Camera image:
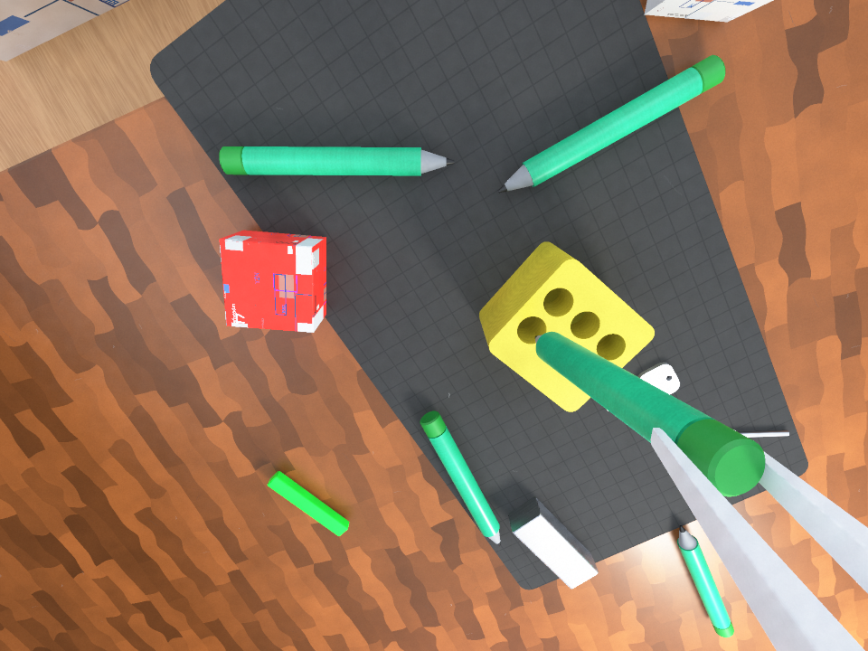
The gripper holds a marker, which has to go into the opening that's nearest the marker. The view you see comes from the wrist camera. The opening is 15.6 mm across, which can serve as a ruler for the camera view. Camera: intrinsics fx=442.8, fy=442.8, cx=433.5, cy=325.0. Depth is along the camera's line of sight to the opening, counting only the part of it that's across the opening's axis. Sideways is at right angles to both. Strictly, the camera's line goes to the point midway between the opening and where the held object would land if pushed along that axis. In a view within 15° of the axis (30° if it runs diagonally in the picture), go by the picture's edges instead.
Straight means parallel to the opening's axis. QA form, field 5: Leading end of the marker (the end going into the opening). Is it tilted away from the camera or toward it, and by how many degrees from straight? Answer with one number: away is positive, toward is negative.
2°
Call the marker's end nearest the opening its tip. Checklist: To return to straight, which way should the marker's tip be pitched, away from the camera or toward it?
The tip should be pitched 2° toward the camera.
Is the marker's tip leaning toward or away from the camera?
It's leaning away from the camera.
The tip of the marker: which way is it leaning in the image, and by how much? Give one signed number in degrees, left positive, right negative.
11°
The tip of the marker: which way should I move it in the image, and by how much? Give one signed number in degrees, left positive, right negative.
-11°
